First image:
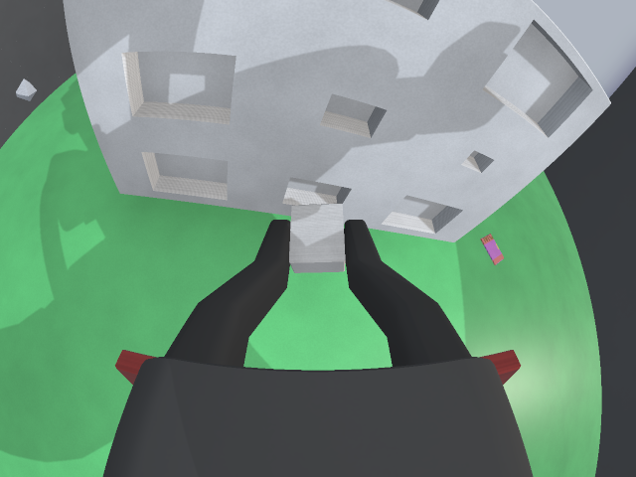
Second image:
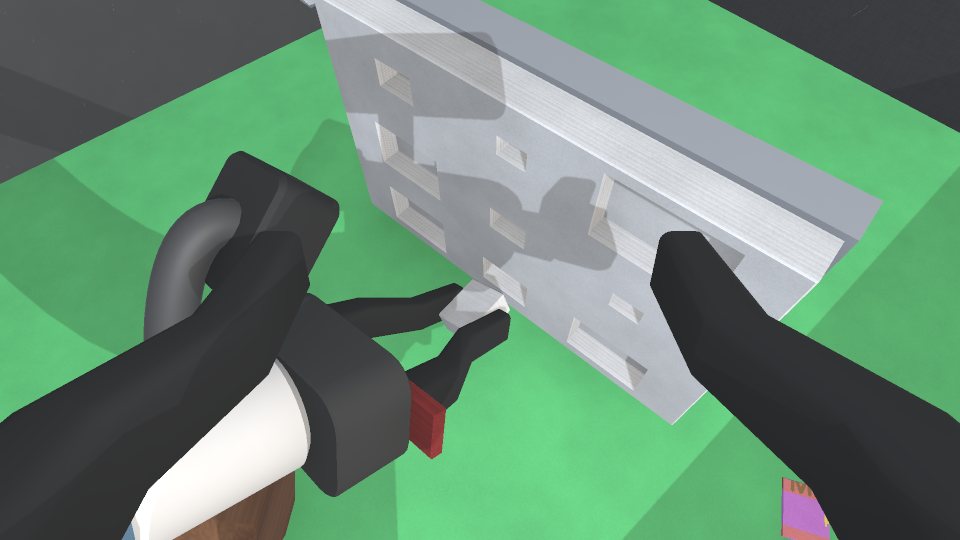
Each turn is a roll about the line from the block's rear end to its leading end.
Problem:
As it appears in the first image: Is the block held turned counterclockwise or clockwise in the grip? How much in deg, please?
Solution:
Counterclockwise, 4°
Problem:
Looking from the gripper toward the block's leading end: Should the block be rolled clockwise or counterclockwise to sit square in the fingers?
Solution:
Clockwise
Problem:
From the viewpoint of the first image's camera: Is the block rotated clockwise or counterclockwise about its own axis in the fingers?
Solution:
Counterclockwise
